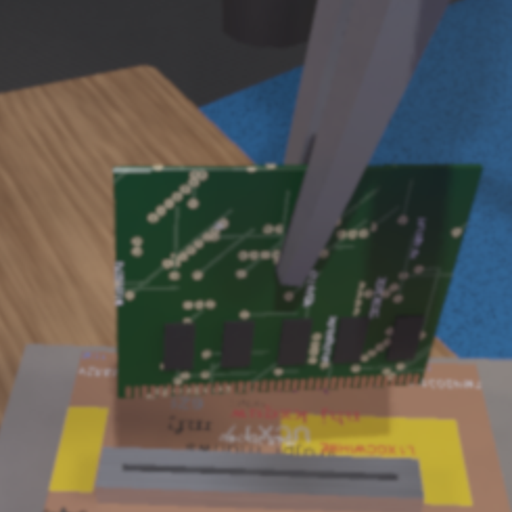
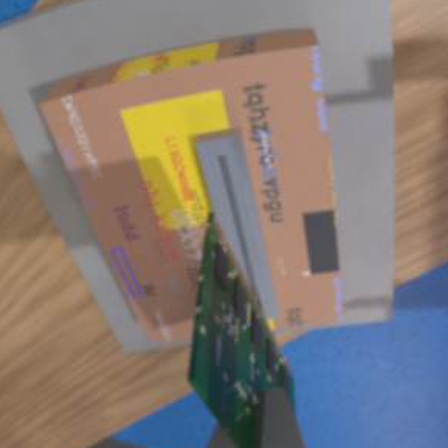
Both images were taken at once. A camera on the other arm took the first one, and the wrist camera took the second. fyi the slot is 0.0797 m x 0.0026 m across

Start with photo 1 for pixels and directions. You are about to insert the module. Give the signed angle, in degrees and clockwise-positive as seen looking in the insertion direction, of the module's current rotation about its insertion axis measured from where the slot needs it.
-10°
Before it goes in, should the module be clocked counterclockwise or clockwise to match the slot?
clockwise
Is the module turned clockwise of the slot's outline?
No.
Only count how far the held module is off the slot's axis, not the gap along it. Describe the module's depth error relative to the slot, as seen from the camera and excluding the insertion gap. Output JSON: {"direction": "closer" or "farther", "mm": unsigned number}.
{"direction": "closer", "mm": 5.4}
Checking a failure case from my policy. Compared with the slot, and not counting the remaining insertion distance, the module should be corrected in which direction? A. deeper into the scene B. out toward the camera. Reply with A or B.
A
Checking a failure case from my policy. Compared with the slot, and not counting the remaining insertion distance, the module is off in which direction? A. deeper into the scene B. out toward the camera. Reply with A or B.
B
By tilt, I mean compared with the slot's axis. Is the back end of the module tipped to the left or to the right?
right
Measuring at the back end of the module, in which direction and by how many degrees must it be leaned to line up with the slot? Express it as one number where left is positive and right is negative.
+3°
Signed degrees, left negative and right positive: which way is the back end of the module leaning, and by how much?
+3°
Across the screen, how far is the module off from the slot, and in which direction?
2.4 mm to the right
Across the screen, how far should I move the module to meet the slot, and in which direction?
2.4 mm to the left
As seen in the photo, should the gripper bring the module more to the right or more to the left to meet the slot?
It should bring it more to the left.
